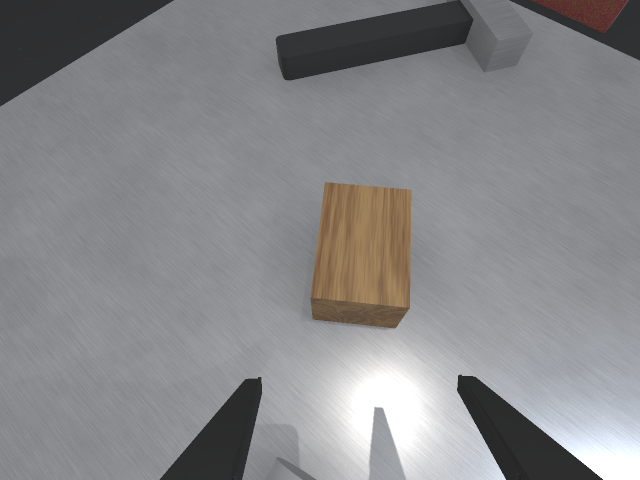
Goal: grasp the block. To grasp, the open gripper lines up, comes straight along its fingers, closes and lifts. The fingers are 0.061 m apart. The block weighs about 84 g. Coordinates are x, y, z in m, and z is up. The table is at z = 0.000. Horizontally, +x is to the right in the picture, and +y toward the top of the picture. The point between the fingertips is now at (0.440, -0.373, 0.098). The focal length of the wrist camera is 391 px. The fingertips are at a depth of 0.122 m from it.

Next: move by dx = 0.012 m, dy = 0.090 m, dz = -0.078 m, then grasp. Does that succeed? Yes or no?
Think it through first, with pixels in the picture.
Open fingertips: (310, 237) and (414, 235)
Their height above the table: 0.020 m
Way in: clear.
The fingers overlap it by 0.032 m from their tips.
Width at the pads: 0.051 m
Once gripped, the pads press on it about 5° from head-on.
Weight: about 84 g
Center of mass: (360, 256)
The pads can hold that.
Answer: Yes

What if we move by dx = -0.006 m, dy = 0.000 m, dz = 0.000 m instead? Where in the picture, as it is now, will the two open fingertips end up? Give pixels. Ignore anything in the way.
(241, 384) and (436, 382)
